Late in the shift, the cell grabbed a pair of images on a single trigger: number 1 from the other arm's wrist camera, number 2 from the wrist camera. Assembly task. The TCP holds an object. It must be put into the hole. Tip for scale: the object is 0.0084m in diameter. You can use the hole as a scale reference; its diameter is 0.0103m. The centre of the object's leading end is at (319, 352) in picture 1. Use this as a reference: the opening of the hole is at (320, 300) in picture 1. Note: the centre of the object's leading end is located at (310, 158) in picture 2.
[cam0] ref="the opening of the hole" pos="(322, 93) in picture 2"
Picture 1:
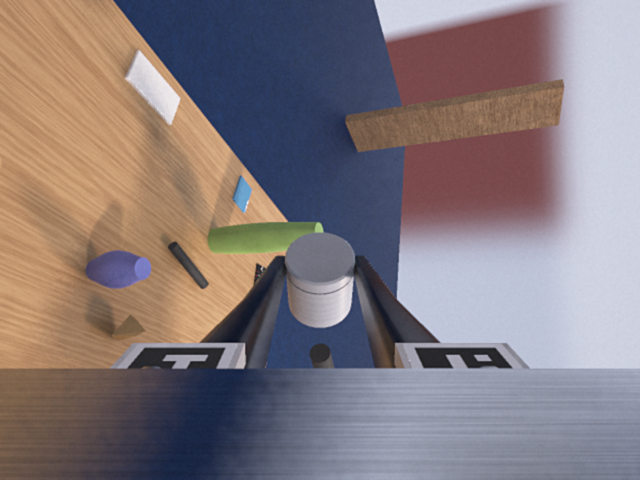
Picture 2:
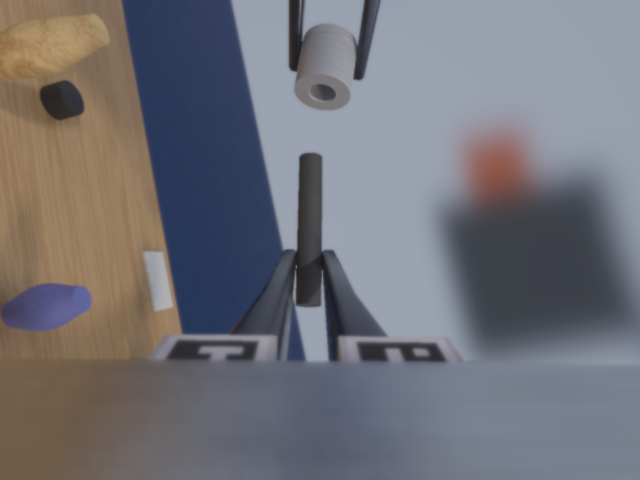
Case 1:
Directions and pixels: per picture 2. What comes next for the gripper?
Tilt the object's rear end 7 degrees left, pivoting on its tip. Move the object 3.9 mm away from the camera. Then guide it straight in.
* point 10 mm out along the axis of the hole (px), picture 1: (320, 316)
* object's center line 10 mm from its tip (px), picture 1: (323, 364)
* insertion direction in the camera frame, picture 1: [0.00, -0.68, -0.73]
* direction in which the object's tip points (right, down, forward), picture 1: [-0.13, -0.67, -0.74]
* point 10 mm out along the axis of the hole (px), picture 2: (318, 115)
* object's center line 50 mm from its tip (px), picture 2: (308, 297)
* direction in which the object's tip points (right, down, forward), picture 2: [0.01, -0.96, 0.29]
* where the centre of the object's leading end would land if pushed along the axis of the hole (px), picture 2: (322, 86)
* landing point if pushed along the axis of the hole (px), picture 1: (319, 309)
